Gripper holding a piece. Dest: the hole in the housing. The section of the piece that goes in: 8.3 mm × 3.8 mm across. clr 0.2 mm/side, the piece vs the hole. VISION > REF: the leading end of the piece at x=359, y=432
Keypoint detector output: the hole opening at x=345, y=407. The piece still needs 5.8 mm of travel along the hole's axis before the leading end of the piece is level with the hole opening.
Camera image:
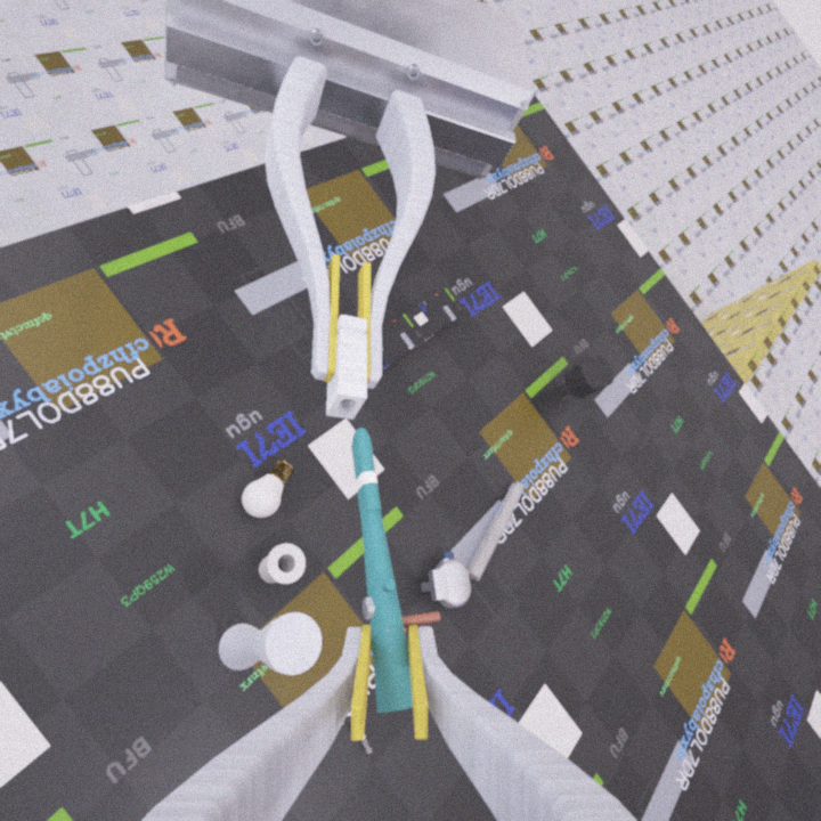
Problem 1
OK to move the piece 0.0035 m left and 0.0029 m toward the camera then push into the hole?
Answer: No. Swing the piece's rear end 8.1° left and 4.4° toward the camera, pivoting on its leading end. Turn it 2.8° clockwise, as seen from its rear end. Then make that move, and push it straight in.
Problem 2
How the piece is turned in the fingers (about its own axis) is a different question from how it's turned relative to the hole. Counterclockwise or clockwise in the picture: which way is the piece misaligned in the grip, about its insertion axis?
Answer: clockwise
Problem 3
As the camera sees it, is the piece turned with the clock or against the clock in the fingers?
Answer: with
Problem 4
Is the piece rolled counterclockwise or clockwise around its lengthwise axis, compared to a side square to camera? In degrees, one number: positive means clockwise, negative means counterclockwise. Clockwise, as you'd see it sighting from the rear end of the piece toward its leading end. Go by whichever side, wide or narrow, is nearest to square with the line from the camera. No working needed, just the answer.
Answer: 17.2
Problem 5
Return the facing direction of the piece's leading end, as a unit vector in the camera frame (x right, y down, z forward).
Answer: [-0.17, -0.90, 0.40]
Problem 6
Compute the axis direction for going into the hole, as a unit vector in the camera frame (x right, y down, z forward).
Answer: [-0.03, -0.87, 0.48]
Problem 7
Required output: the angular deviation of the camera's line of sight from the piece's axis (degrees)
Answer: 67.9°
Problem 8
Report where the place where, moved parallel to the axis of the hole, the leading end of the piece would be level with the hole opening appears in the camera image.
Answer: x=359, y=412
